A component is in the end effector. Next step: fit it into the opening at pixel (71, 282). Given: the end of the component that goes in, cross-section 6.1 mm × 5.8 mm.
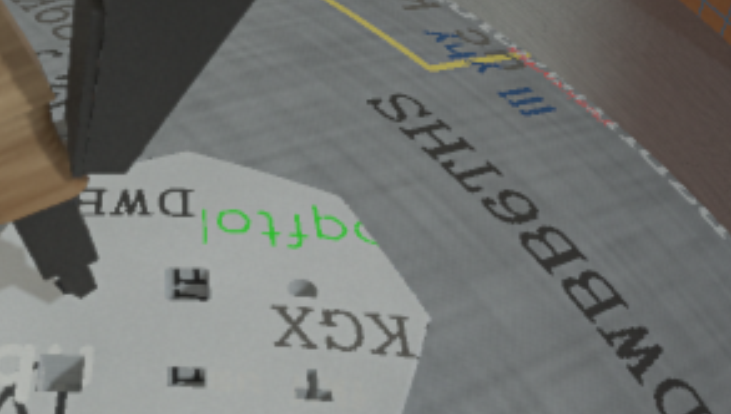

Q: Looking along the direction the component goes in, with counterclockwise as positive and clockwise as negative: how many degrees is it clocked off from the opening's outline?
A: 16.9°
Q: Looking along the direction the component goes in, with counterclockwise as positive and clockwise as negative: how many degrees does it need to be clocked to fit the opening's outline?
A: -16.9°
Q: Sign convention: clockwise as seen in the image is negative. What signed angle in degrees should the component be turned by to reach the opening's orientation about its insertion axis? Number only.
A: -16.9
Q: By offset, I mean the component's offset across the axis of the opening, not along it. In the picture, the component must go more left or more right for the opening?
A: More left
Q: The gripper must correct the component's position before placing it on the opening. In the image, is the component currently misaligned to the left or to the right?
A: To the right
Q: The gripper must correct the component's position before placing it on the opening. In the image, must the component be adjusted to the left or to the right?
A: To the left
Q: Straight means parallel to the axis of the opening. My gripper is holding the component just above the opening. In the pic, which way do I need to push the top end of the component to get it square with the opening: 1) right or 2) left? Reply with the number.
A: 1
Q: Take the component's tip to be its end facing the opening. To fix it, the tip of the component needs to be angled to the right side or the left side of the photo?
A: It needs to be angled to the left side.
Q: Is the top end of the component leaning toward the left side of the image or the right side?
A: Left side
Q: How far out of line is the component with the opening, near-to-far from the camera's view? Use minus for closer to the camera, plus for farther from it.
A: -10 mm
